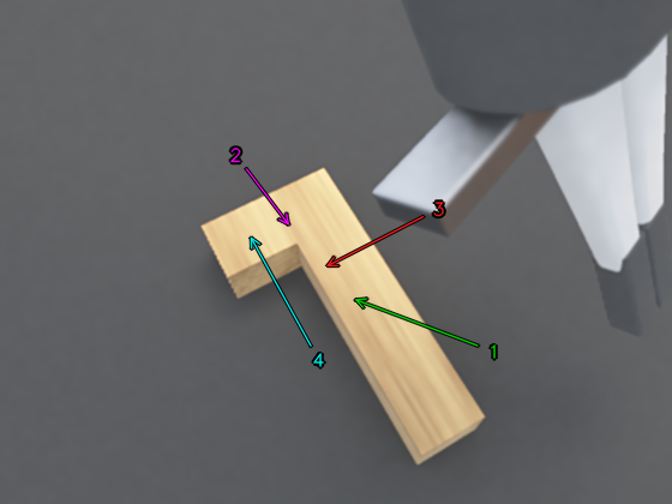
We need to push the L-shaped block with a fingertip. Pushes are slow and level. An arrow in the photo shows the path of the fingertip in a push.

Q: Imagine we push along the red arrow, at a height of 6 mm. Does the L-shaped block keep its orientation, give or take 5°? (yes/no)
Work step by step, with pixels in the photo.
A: The push goes from (423, 216) to (327, 265).
In the photo, it goes mostly left.
The center of mass is at (343, 294).
The push's line passes above the center of mass.
Pushing left, above the center of mass, turns it counterclockwise.
Answer: no
